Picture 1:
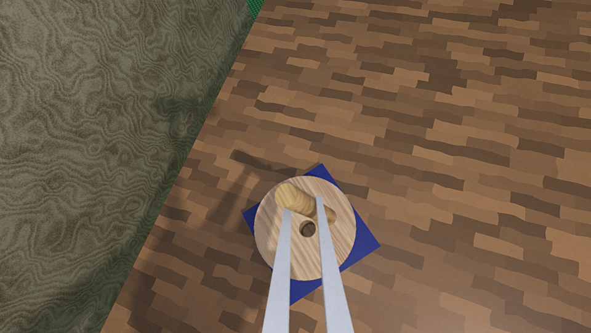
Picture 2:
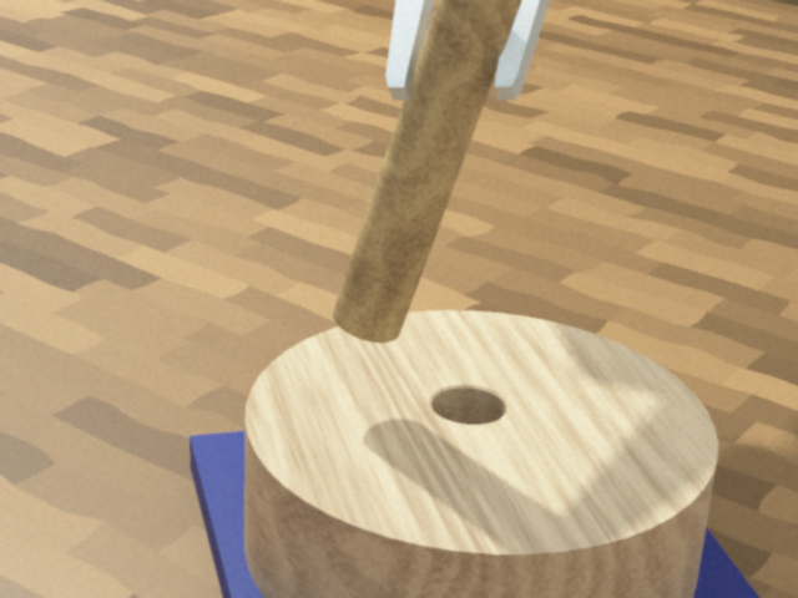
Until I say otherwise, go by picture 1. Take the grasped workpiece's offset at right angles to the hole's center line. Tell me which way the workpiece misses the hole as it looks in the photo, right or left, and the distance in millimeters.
Right, 18 millimeters

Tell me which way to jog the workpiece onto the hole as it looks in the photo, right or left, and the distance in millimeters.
Left, 18 millimeters

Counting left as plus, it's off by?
-18 mm

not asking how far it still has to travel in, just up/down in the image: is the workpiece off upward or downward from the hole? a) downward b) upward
b

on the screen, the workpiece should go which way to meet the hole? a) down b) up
a

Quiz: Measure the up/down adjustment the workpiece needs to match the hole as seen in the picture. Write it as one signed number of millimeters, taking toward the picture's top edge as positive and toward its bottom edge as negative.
-6 mm

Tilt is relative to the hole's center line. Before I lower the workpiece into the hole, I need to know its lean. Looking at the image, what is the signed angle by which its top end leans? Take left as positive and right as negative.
15.0°
